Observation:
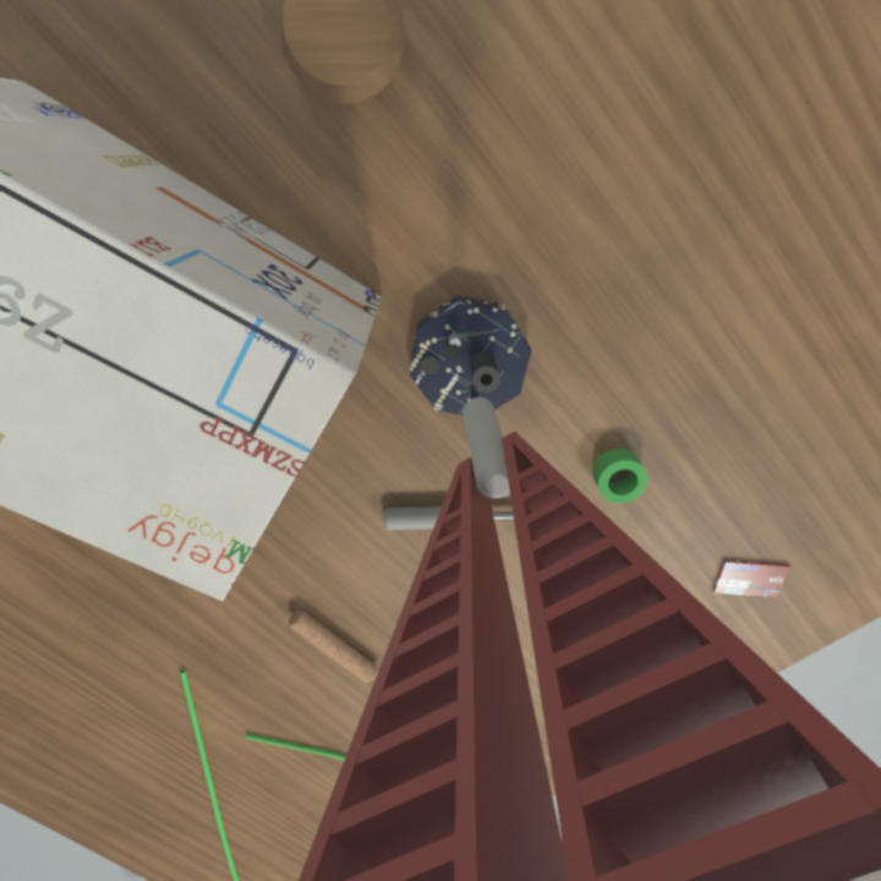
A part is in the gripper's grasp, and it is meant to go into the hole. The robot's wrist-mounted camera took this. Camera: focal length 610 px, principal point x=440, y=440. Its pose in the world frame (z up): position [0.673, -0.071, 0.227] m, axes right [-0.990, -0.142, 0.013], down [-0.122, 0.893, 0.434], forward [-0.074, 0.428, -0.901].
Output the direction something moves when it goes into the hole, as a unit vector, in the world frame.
[0.00, 0.00, -1.00]
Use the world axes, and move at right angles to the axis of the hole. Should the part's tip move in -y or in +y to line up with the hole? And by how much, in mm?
-y, 1 mm
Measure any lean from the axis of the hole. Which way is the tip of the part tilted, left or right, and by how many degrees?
Left, 2 degrees
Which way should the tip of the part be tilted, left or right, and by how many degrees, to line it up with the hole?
Right, 2 degrees
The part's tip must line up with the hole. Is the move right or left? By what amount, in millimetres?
Right, 5 mm
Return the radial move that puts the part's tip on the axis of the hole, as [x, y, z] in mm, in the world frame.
[-5.3, -0.7, 0.0]
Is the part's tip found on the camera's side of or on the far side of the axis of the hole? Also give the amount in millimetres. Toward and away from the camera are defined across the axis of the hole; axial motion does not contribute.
Camera's side, 1 mm
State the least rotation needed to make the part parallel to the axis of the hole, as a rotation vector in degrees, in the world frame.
[-1, 1, 0]
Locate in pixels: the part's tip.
x=471, y=384
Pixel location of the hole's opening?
x=486, y=379
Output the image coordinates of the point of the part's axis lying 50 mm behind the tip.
x=488, y=448
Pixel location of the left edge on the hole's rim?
x=480, y=381
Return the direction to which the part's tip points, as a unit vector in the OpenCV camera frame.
[-0.04, -0.42, 0.91]
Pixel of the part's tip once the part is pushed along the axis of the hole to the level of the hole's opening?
x=470, y=379
